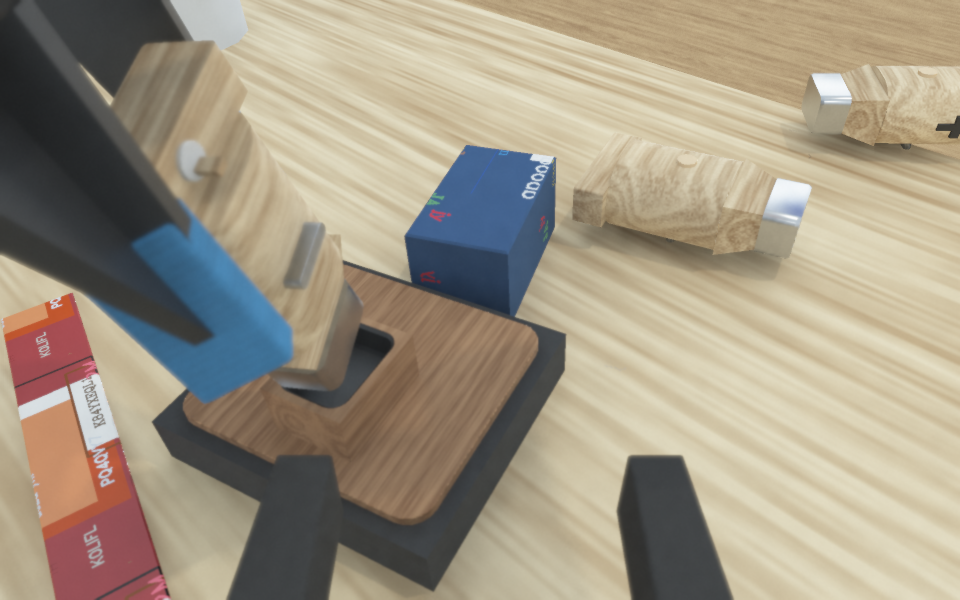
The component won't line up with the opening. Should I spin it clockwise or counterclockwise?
Spin it 15° clockwise.

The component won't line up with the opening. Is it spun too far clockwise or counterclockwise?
It's spun 15° too far counterclockwise.

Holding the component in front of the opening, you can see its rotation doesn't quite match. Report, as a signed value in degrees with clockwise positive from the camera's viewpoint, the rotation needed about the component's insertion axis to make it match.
+15 degrees

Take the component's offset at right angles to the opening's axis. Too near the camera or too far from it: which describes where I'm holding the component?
Too near the camera.

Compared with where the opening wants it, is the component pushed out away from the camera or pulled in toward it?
Pulled in

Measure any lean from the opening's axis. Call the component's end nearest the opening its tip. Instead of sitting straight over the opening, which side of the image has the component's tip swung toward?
Right

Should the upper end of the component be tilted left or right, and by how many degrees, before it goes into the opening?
Right, 15 degrees

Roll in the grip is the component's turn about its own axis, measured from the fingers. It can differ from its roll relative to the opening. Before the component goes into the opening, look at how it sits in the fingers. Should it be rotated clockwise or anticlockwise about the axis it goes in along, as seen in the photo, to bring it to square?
It should be rotated anticlockwise.

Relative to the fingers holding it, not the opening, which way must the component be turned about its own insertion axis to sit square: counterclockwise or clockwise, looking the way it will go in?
Counterclockwise

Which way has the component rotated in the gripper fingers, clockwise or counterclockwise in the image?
Clockwise

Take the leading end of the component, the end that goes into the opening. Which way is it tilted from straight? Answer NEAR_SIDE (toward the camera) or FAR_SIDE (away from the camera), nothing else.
FAR_SIDE

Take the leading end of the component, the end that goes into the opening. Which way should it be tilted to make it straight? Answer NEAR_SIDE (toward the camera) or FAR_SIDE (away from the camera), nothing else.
NEAR_SIDE

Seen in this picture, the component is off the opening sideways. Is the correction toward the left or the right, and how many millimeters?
Toward the right, 2.2 mm
